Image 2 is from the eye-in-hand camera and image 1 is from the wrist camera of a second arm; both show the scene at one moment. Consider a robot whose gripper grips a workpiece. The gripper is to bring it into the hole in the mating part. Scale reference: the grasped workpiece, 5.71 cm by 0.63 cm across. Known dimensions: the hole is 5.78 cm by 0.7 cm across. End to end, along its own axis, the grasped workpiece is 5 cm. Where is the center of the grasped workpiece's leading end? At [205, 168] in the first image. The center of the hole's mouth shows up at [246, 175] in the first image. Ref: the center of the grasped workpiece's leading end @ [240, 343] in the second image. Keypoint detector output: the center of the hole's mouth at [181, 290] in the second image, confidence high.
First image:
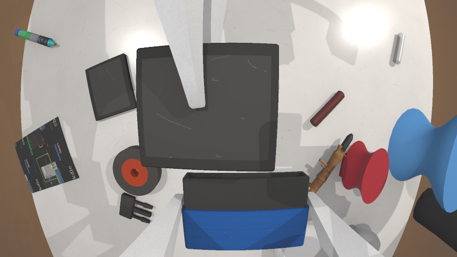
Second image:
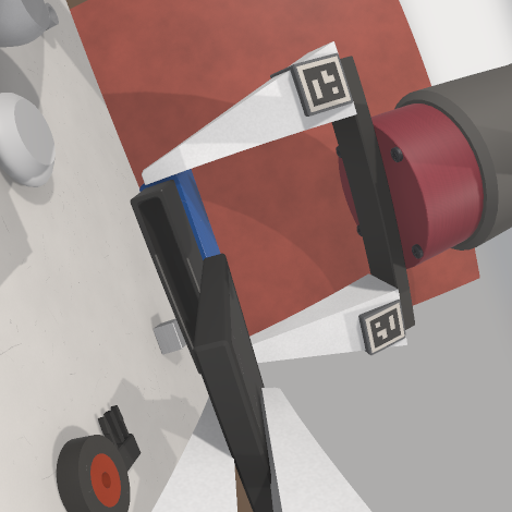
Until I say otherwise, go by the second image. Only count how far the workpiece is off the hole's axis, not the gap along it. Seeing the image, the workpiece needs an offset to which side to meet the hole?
The left
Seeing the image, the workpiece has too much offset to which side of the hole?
The right
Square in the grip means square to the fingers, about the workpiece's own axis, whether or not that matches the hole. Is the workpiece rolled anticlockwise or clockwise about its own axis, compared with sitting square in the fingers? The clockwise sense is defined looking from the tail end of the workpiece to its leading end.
anticlockwise
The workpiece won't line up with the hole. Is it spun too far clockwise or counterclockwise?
It's spun 2° too far clockwise.
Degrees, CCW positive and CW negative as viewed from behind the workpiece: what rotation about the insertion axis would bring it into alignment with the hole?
2°
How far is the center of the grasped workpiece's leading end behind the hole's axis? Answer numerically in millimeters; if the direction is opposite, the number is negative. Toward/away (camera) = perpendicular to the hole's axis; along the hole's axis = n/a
8.8
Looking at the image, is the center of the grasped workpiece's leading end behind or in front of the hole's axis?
behind
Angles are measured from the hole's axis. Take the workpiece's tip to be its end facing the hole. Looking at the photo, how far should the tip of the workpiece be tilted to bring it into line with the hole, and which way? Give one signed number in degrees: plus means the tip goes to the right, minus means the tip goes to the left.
5°
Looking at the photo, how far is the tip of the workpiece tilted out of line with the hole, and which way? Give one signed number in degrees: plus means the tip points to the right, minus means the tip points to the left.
-5°
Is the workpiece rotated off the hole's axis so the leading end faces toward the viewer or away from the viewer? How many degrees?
away, 3°
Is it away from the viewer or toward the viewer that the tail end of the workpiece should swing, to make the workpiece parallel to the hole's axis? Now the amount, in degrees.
away, 3°
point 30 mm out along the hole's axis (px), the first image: [247, 113]
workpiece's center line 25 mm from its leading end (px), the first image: [204, 108]
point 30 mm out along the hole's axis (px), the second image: [160, 340]
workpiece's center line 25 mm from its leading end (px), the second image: [244, 392]
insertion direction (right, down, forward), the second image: [0.12, -0.30, 0.95]
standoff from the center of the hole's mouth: 7.5 mm
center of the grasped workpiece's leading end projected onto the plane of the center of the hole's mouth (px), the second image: [242, 331]
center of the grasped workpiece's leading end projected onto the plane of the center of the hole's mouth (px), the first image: [206, 184]
